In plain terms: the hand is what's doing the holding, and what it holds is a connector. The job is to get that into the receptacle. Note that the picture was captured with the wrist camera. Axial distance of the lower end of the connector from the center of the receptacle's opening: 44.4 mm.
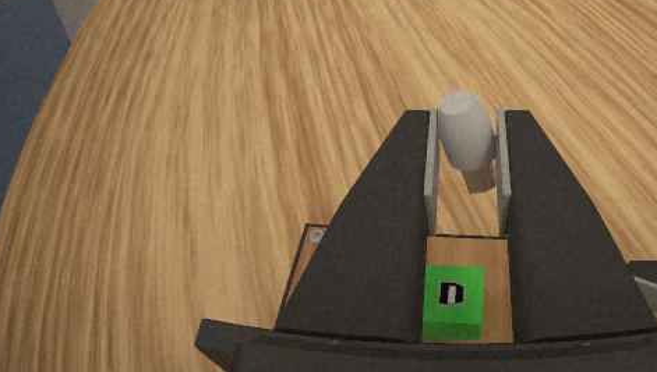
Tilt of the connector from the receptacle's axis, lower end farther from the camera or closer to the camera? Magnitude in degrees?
0°
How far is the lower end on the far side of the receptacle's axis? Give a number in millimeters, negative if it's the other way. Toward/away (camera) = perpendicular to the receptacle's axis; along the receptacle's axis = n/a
+12
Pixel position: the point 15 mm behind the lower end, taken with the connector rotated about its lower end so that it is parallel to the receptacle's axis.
[484, 142]
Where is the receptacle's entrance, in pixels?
[451, 293]
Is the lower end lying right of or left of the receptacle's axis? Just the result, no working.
Right
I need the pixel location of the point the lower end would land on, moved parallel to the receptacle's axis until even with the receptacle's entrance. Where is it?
[479, 263]
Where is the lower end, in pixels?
[482, 181]
